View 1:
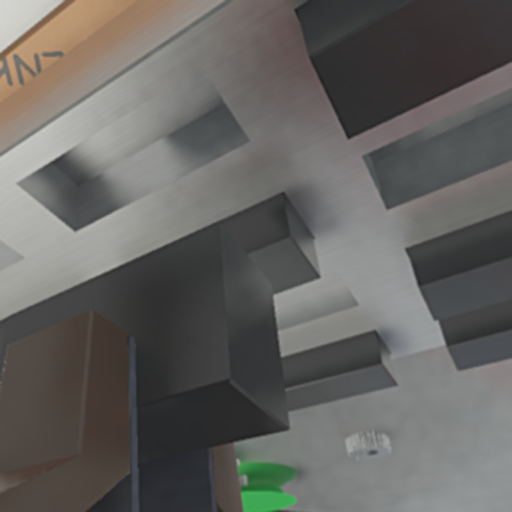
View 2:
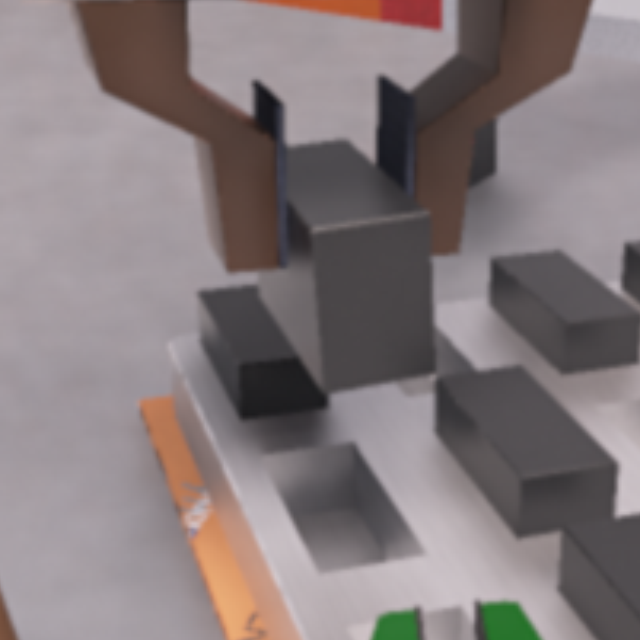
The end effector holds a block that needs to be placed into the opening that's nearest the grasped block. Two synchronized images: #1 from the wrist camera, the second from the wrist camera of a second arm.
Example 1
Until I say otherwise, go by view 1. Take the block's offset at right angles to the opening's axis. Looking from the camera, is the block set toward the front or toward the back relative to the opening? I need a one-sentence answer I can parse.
It is set toward the back.
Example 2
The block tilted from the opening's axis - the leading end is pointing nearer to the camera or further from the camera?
further
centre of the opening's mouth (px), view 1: [128, 163]
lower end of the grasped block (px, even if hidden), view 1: [132, 299]
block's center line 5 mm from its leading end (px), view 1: [132, 320]
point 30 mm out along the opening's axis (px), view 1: [127, 268]
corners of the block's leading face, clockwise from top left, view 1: [9, 315], [218, 220], [268, 283], [72, 355]
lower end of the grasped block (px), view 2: [342, 334]
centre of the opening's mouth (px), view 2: [337, 502]
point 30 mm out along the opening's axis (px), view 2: [333, 367]
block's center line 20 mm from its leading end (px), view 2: [334, 233]
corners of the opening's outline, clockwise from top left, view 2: [258, 456], [353, 441], [428, 554], [319, 574]
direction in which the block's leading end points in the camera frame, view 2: [0.04, 0.86, 0.52]
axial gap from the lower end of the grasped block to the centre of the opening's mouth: 36.7 mm
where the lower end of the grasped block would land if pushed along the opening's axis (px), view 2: [347, 501]
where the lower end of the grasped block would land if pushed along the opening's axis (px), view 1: [132, 168]
